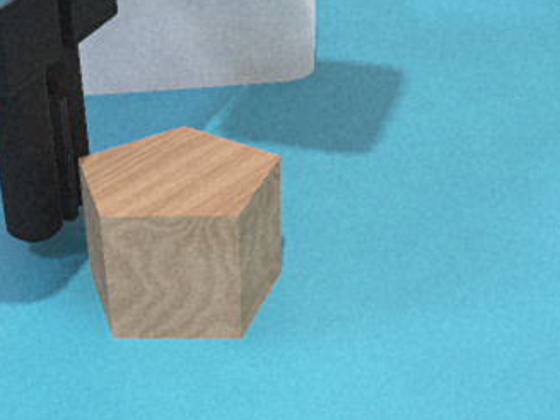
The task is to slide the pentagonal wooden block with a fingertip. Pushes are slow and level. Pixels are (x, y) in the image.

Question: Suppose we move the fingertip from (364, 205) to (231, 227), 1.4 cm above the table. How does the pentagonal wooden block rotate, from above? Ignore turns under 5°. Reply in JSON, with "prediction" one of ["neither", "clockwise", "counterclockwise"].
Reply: {"prediction": "neither"}
